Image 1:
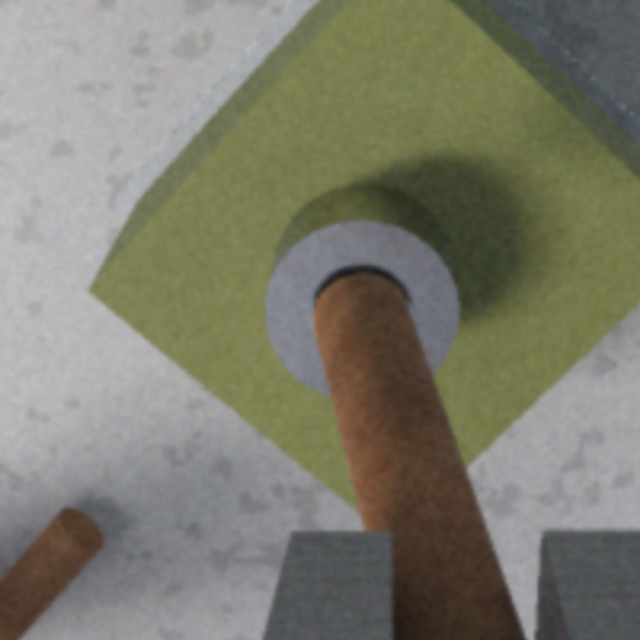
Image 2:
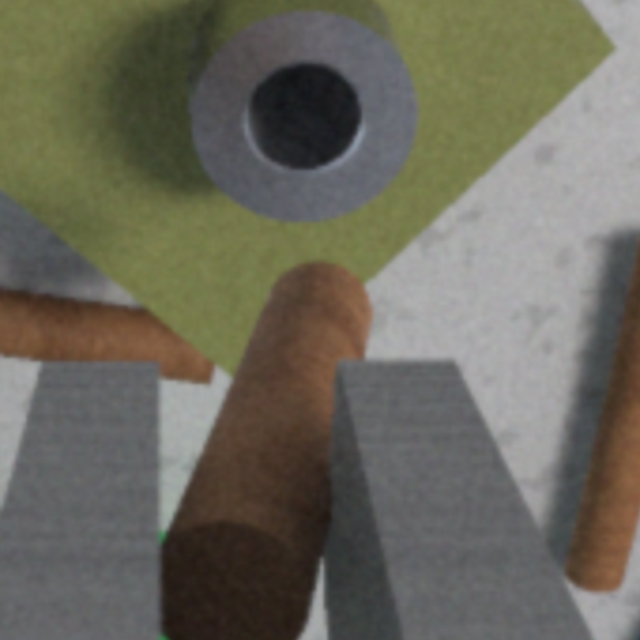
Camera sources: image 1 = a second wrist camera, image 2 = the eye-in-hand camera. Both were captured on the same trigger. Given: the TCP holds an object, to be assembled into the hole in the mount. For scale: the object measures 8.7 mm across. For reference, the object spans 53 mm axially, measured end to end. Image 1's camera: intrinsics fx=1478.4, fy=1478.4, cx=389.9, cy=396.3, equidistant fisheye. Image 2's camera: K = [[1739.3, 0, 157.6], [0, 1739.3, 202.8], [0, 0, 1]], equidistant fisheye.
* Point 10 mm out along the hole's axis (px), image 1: (360, 349)
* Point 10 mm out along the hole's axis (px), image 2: (314, 162)
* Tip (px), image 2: (318, 313)
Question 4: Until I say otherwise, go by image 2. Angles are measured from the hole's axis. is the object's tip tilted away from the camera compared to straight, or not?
yes
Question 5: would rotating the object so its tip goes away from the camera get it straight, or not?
no
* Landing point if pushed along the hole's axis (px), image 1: (364, 240)
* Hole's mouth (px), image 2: (305, 119)
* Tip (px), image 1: (360, 315)
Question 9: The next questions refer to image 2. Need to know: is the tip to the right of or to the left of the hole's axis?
Left
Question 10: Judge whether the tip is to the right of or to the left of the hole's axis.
Left
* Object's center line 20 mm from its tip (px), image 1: (400, 448)
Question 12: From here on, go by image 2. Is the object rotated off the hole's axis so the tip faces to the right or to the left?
Right
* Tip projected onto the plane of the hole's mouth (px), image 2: (298, 201)
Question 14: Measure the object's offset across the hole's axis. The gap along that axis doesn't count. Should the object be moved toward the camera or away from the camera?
toward the camera
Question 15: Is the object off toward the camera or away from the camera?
away from the camera
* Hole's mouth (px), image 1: (361, 313)
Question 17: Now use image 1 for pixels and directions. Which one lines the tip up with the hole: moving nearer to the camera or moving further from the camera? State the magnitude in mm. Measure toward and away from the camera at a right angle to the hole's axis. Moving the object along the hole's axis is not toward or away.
Further, 8 mm
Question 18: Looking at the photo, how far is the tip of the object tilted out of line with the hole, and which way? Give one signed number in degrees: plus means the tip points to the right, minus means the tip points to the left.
-11°
